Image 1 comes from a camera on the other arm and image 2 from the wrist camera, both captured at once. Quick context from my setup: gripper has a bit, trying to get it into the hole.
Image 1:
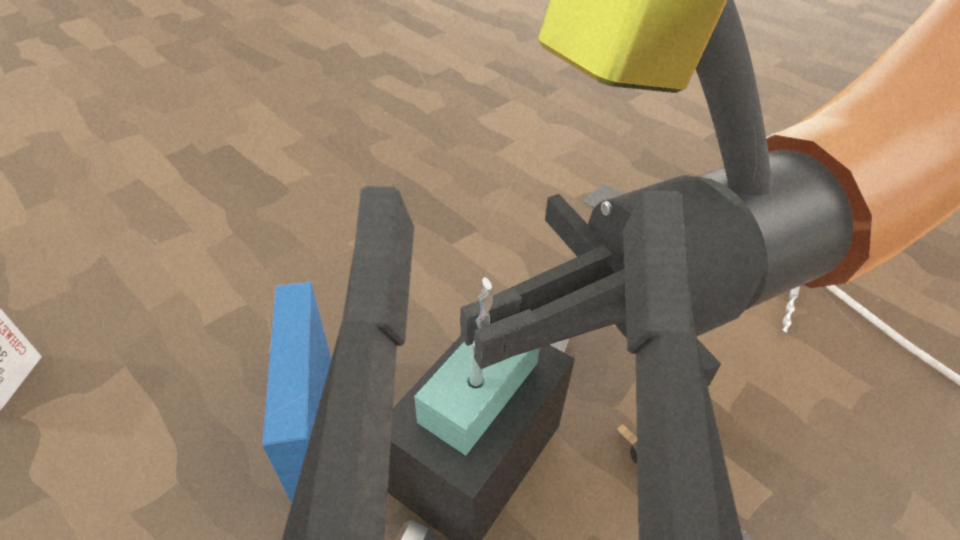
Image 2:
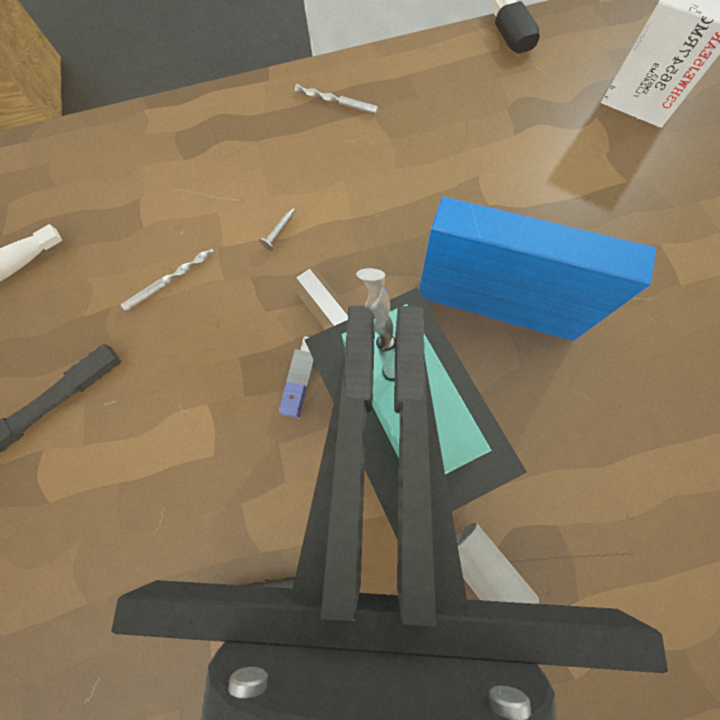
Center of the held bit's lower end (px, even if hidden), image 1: (475, 380)
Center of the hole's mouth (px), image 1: (475, 381)
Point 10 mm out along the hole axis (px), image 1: (476, 365)
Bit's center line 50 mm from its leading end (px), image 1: (485, 296)
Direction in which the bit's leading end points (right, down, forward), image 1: [-0.06, 0.64, 0.76]
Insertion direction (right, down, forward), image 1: [-0.02, 0.70, 0.71]
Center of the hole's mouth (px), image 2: (392, 371)
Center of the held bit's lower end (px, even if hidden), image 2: (392, 370)
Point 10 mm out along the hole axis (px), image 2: (393, 361)
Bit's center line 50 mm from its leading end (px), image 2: (374, 291)
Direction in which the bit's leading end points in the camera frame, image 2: [0.14, 0.30, 0.94]
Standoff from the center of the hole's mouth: 0.3 mm
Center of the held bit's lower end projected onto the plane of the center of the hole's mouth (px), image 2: (392, 371)
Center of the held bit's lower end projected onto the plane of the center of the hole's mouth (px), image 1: (475, 381)
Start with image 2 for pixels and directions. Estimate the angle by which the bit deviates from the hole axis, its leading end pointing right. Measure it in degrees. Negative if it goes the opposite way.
5
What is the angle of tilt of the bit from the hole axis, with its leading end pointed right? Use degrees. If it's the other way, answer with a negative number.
5
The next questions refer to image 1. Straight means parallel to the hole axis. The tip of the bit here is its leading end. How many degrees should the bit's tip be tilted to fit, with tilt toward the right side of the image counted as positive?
2°
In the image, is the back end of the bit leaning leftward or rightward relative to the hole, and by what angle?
Rightward, 2°
